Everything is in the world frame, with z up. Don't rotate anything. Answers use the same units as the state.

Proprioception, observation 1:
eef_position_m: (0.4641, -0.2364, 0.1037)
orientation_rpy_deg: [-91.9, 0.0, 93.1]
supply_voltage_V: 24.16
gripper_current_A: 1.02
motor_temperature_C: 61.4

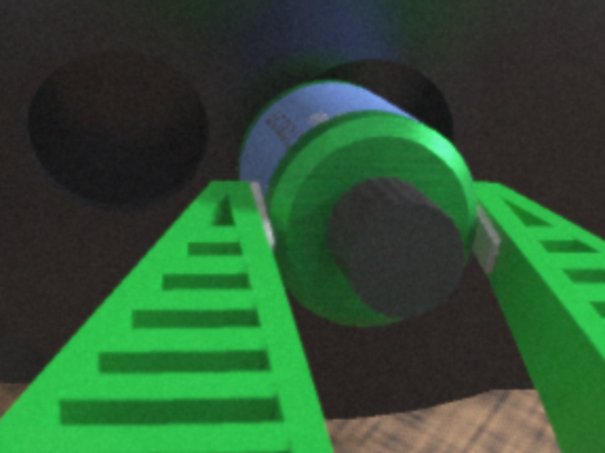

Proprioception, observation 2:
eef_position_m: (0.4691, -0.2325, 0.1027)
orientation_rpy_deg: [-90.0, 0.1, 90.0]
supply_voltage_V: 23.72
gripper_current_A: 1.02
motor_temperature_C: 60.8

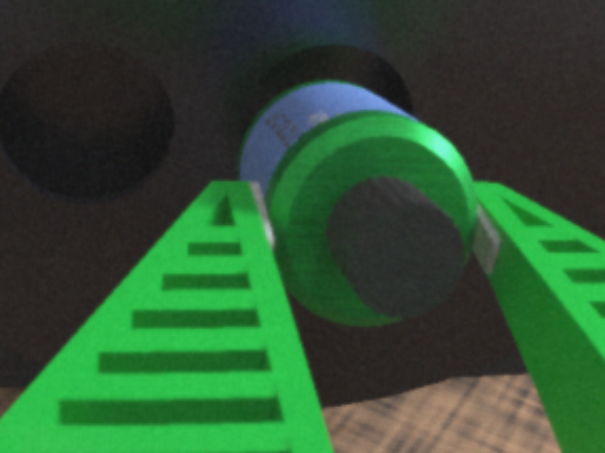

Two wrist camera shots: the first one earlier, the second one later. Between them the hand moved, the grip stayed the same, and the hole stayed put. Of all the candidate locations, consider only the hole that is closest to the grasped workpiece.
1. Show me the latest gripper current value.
1.02 A
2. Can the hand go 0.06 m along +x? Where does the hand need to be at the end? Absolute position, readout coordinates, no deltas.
(0.5291, -0.2325, 0.1027)
